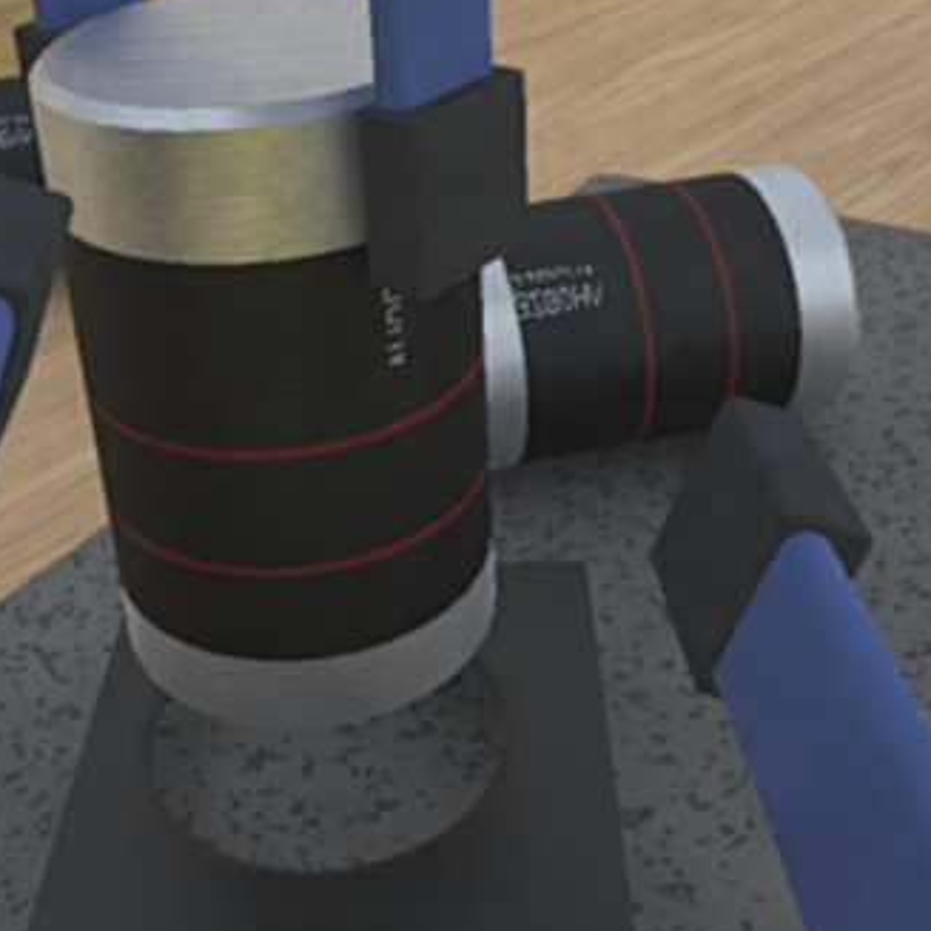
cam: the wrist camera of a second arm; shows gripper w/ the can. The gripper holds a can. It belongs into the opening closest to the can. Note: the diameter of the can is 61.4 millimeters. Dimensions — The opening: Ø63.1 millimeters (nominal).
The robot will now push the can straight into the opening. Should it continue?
Yes. It's lined up and straight, so push it straight in.
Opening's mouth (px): (325, 722)
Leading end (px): (312, 606)
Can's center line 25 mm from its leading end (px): (299, 483)
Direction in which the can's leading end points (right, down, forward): [0.08, 0.89, 0.45]
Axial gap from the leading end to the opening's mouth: 25.6 mm
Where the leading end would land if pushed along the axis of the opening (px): (326, 721)
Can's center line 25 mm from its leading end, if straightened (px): (298, 483)
